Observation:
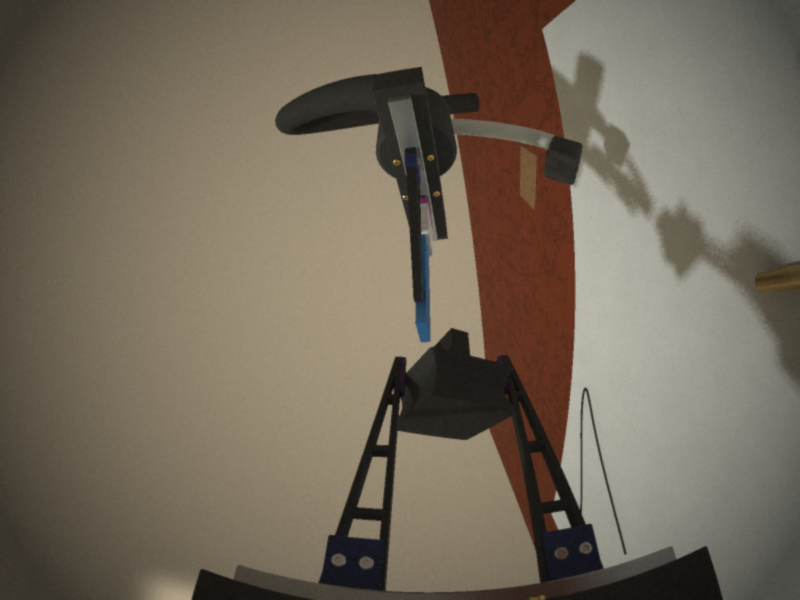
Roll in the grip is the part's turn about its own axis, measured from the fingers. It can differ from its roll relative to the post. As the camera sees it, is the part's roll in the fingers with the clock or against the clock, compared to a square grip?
with the clock
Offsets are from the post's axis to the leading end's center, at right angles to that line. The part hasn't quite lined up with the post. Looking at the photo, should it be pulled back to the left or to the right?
It should be pulled back to the left.
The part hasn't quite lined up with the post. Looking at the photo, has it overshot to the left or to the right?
It has overshot to the right.
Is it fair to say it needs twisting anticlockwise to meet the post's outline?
Yes
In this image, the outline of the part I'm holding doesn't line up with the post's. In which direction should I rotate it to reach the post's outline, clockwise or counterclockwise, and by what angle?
Counterclockwise, 34°.
